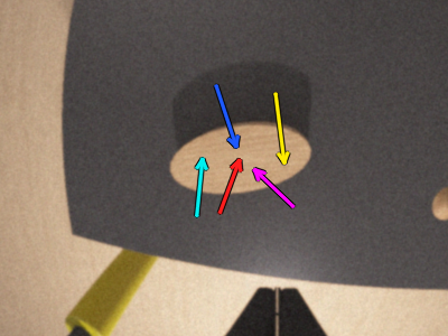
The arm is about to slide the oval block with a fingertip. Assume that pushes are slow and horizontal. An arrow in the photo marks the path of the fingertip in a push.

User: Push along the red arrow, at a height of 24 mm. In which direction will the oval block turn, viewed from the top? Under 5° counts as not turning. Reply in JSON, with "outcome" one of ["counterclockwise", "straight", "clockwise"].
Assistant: {"outcome": "straight"}
